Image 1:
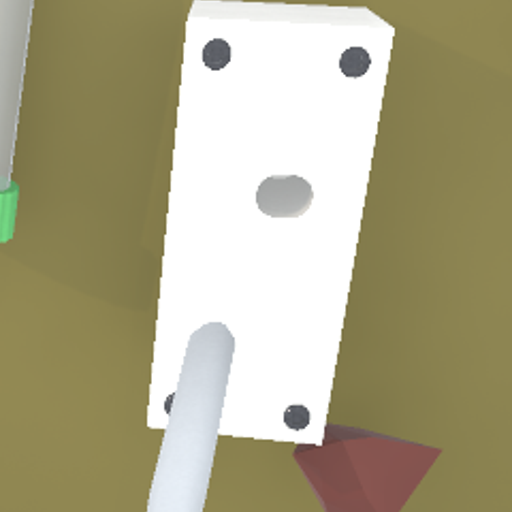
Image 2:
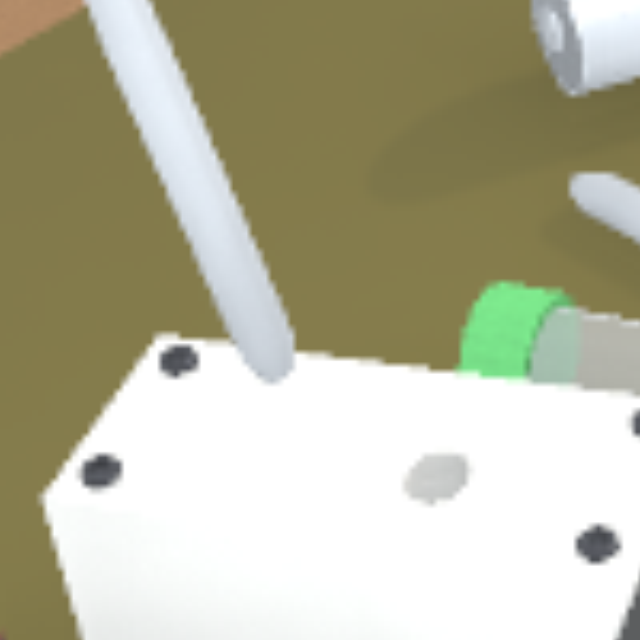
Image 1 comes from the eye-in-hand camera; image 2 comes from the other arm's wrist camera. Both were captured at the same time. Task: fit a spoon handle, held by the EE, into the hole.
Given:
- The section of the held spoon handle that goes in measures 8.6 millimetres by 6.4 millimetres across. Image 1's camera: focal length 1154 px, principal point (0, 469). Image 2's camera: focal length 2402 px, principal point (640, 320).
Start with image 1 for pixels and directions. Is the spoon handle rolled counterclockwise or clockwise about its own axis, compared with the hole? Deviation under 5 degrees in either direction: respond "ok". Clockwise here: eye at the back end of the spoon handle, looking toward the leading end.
Counterclockwise

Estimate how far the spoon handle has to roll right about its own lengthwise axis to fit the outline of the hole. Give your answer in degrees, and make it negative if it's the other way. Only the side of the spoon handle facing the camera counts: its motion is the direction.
+14

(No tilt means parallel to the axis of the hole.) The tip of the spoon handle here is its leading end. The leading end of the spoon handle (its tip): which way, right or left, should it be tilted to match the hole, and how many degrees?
Left, 7°

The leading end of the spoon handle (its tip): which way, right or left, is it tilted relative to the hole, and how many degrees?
Right, 7°

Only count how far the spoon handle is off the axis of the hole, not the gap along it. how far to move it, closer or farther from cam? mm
closer, 22 mm

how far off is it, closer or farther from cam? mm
farther, 22 mm

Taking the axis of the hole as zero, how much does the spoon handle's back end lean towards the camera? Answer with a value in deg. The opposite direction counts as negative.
-14
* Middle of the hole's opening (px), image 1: (284, 196)
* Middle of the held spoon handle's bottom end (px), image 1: (214, 330)
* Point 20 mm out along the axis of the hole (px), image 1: (289, 223)
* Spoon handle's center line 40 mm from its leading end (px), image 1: (183, 471)
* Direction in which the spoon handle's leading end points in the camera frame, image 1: [0.26, -0.64, 0.72]
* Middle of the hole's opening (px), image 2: (437, 477)
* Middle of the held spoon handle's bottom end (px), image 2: (278, 372)
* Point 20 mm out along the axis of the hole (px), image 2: (417, 348)
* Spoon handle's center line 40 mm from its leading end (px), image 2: (156, 92)
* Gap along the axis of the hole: 5 mm
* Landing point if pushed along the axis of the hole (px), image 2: (285, 405)
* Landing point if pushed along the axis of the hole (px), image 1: (214, 321)

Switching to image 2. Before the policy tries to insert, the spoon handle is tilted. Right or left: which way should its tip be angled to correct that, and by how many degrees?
Left, 11 degrees

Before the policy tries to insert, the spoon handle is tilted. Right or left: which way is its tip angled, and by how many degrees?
Right, 11 degrees
